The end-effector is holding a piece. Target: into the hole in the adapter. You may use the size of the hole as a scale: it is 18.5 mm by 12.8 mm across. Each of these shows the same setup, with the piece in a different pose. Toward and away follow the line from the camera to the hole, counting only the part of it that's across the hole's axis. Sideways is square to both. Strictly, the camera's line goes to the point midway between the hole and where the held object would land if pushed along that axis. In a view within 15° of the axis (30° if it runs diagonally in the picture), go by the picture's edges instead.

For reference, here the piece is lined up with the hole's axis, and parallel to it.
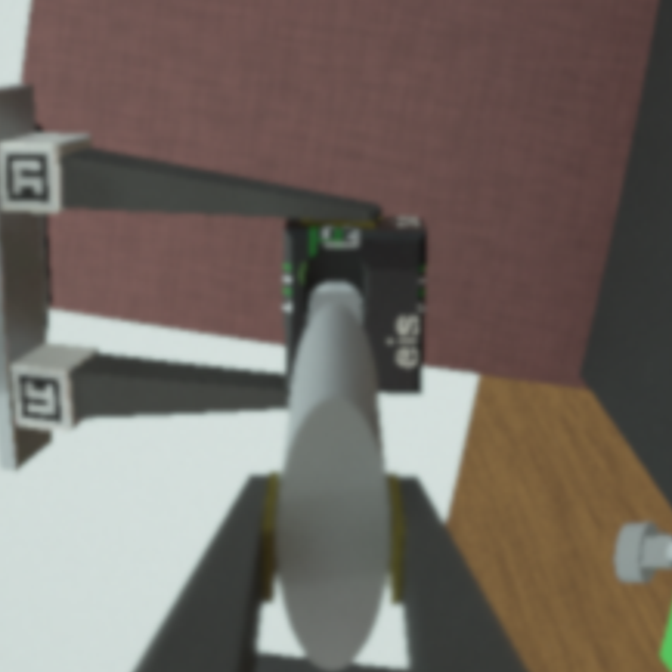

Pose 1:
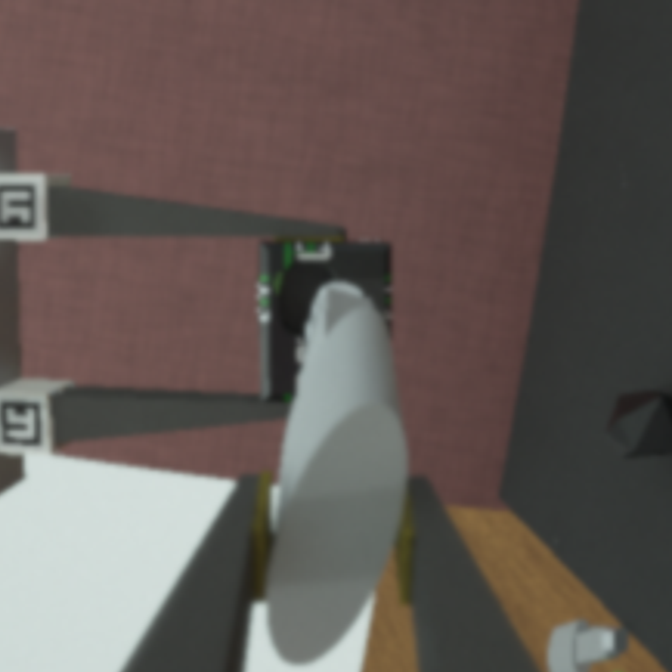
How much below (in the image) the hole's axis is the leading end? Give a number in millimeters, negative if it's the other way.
0.0

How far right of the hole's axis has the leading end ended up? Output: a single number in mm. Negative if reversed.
2.4

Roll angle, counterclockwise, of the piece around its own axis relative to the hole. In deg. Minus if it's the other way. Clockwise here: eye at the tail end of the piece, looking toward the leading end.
-15.9

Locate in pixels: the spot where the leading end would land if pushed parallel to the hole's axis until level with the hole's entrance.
(318,299)

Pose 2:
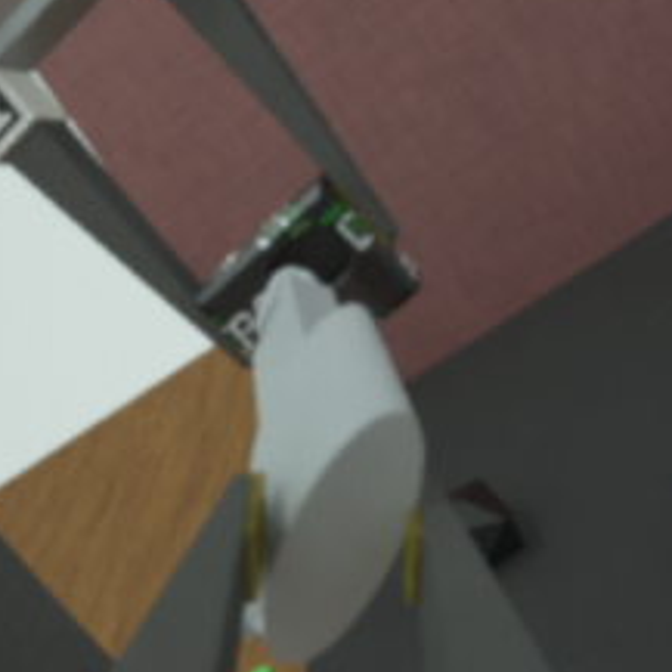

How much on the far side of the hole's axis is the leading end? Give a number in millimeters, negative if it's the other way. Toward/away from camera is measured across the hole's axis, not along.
4.6

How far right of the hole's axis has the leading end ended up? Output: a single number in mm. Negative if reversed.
-2.9

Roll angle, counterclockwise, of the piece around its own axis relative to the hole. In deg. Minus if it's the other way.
23.3

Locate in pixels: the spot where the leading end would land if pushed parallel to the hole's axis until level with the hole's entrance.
(293,282)

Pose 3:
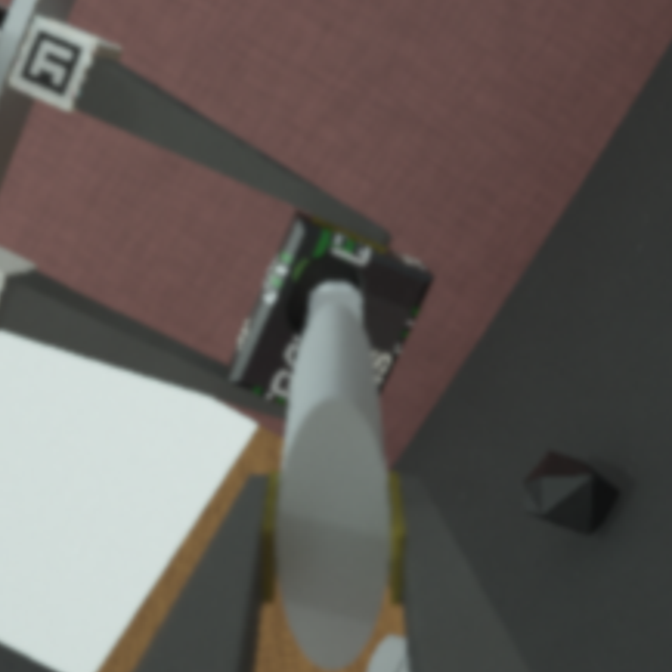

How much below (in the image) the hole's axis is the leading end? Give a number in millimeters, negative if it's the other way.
1.7

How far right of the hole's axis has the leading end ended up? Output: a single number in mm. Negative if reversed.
1.5

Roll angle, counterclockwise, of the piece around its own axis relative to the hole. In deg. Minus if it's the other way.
23.3

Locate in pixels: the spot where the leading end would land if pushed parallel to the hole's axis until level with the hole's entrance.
(331,307)

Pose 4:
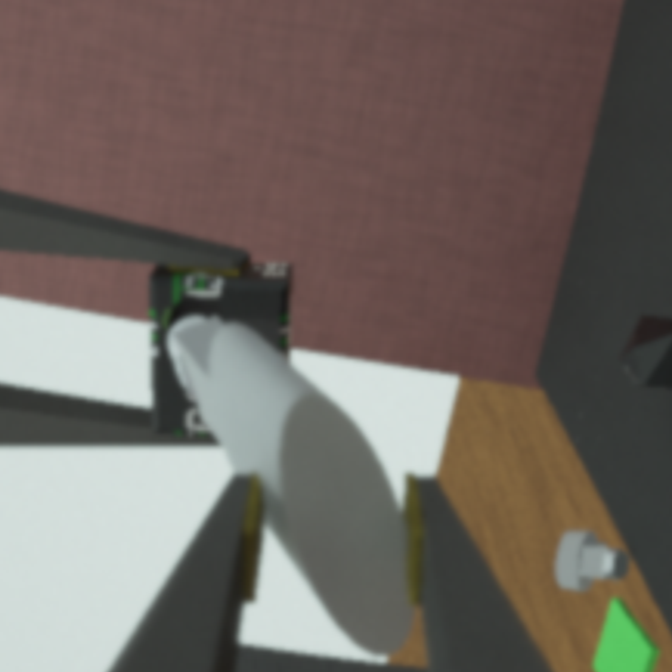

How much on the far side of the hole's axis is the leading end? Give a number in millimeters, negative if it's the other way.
-6.6

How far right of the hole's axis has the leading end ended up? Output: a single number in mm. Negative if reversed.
1.1

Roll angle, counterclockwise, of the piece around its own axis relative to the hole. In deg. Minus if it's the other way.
18.8

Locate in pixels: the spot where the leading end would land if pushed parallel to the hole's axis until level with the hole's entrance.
(212,314)

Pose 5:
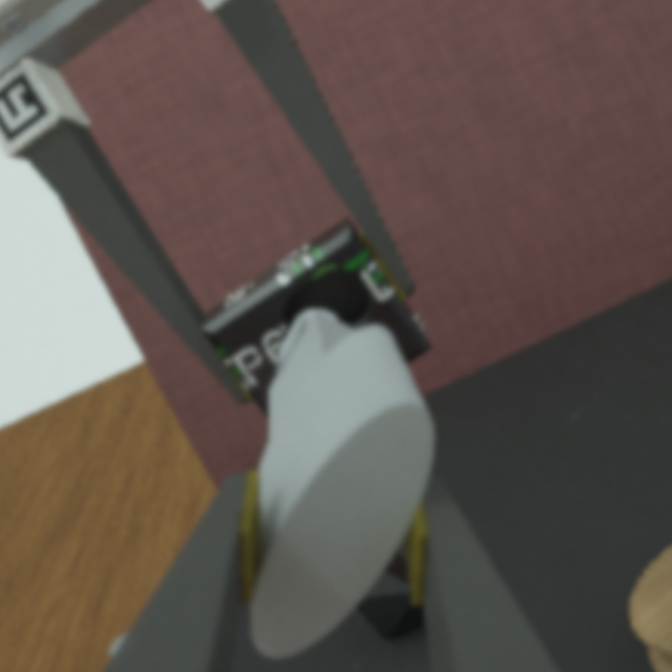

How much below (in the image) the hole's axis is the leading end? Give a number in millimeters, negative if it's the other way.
5.3

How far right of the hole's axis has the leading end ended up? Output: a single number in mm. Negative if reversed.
-3.9

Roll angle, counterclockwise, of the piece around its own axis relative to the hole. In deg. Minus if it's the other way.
26.2

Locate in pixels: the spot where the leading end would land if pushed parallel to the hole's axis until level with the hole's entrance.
(310,333)

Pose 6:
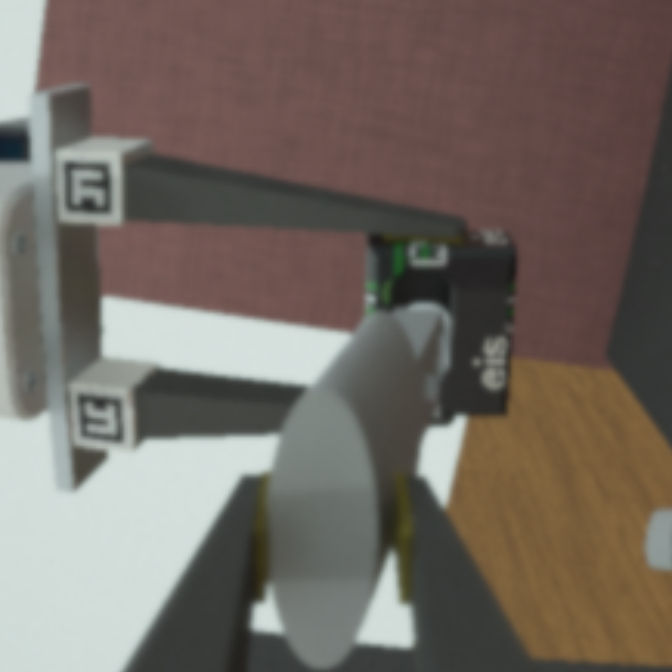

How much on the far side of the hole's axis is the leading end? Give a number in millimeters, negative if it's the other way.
2.3

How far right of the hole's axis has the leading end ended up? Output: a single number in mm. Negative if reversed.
-0.7

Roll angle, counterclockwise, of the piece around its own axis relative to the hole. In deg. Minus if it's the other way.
0.0

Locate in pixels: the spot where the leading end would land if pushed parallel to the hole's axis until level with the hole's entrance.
(420,321)

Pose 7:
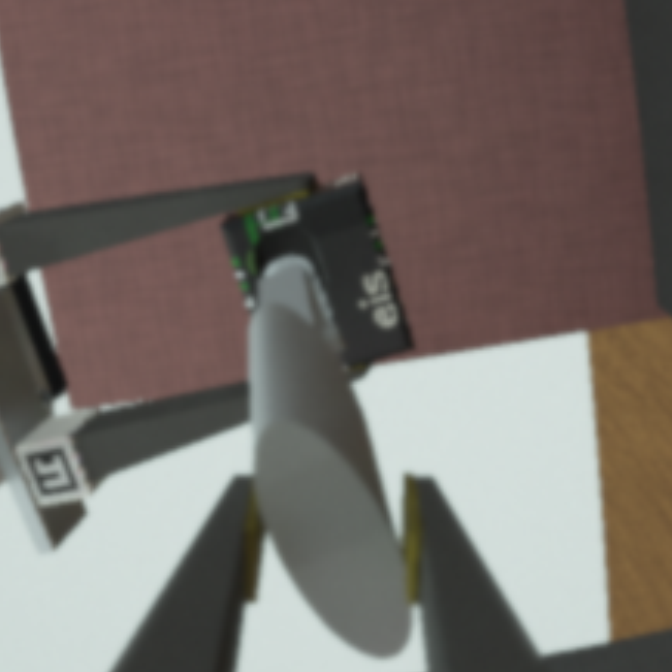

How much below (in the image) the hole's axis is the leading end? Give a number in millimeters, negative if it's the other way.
1.8

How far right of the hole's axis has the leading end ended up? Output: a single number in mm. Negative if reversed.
1.7

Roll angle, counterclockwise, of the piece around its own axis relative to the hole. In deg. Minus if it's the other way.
5.5

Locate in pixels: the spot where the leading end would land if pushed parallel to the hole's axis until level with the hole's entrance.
(298,278)
